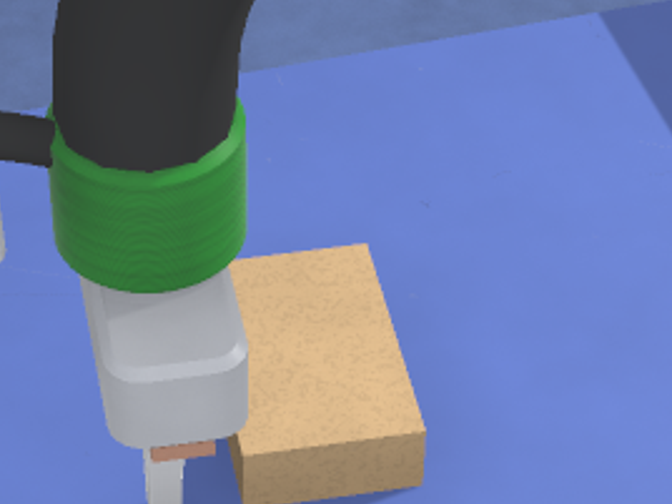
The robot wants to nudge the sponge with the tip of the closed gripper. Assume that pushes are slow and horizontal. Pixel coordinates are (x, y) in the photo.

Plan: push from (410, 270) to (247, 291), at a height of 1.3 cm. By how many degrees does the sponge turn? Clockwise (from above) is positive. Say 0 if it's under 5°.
-37
